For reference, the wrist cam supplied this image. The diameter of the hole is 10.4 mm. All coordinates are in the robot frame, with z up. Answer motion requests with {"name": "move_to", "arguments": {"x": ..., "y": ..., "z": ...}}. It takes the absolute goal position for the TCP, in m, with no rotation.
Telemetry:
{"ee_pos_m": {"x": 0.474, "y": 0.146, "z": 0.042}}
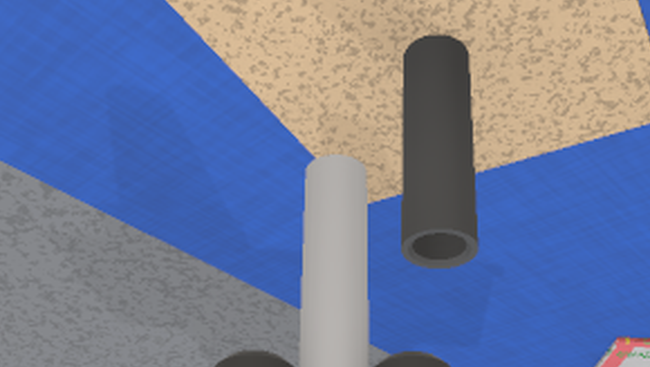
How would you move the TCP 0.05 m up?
{"name": "move_to", "arguments": {"x": 0.474, "y": 0.146, "z": 0.092}}
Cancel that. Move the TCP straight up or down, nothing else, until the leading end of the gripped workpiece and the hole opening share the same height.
{"name": "move_to", "arguments": {"x": 0.474, "y": 0.146, "z": 0.042}}
